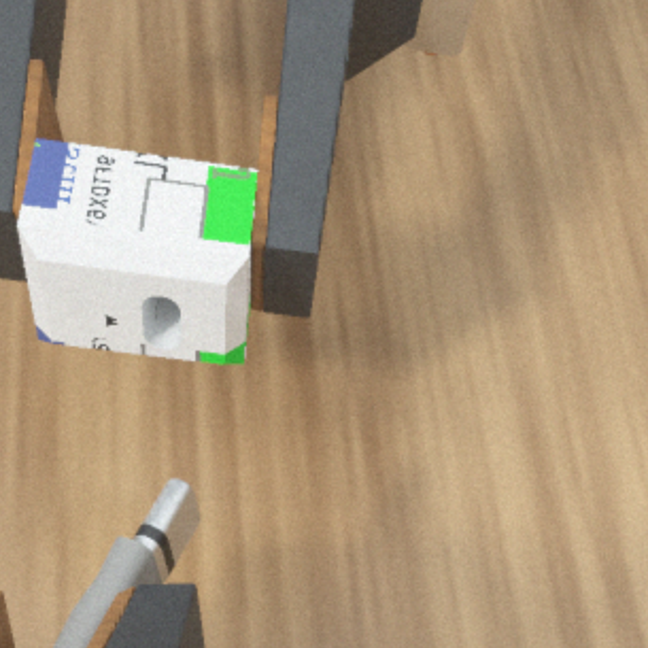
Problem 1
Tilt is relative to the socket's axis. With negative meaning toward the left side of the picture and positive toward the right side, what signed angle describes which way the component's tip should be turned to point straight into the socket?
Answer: -20°

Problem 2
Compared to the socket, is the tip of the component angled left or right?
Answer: Right.

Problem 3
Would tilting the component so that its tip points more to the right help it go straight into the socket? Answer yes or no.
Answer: no

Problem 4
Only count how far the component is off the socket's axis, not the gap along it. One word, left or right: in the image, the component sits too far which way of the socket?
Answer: right

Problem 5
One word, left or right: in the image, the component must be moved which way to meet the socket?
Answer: left

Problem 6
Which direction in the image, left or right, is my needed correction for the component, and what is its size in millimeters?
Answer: Left, 5.2 mm

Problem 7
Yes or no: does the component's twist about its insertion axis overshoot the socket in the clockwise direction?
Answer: No

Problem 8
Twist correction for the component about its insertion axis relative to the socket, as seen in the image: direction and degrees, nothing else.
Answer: clockwise 9°
